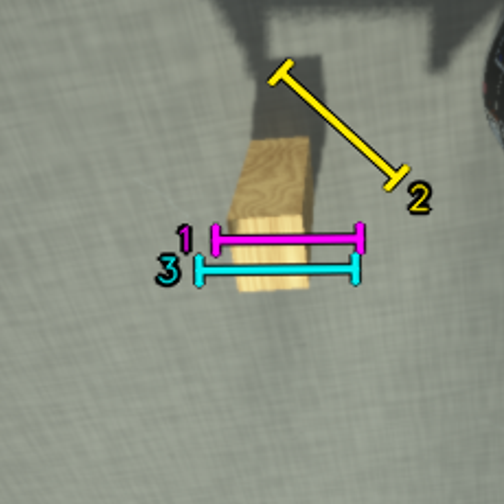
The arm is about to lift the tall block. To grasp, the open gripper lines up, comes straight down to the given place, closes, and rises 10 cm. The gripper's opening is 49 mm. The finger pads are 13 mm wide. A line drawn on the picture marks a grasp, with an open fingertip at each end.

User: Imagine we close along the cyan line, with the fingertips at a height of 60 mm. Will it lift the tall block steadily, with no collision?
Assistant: Yes
